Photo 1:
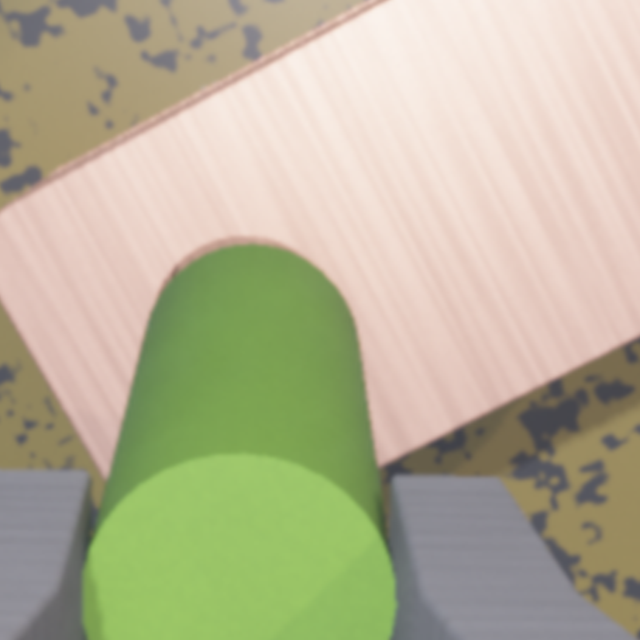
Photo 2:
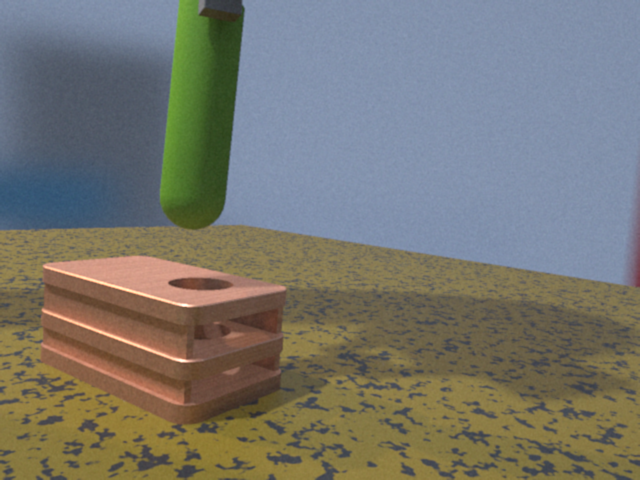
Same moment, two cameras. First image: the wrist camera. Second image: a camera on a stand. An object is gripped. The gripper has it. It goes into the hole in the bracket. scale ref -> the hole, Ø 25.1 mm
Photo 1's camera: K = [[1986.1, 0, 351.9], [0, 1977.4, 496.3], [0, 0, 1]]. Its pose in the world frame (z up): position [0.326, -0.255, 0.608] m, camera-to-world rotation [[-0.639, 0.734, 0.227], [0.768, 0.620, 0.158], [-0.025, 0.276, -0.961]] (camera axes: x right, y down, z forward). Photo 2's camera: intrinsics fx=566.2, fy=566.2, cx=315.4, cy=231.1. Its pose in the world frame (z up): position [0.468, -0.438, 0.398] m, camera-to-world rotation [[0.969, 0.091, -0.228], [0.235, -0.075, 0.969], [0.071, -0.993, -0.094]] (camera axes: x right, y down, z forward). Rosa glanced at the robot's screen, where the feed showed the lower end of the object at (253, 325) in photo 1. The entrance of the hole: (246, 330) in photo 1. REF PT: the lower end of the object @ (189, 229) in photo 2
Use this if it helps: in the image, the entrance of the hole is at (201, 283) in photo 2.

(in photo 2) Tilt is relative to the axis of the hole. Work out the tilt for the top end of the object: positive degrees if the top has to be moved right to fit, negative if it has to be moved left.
-2.7°
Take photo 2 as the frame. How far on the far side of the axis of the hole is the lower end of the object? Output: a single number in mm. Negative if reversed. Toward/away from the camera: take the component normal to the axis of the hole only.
1.1
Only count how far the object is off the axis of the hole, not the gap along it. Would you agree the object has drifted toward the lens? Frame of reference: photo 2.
No
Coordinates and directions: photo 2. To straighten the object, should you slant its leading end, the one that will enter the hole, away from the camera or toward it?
away
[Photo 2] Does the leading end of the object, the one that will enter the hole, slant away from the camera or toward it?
toward
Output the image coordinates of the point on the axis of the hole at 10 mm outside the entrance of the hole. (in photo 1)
(240, 346)
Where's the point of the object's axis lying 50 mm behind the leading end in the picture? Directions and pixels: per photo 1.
(246, 457)
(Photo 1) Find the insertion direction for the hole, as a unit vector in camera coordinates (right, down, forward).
[0.02, -0.28, 0.96]
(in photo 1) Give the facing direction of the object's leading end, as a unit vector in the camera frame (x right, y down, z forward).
[-0.03, -0.34, 0.94]
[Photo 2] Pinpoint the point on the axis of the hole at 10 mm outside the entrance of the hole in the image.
(202, 258)
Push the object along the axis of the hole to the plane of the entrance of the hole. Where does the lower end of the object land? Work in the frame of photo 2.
(187, 282)
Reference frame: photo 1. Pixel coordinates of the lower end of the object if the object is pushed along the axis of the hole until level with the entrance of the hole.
(264, 294)
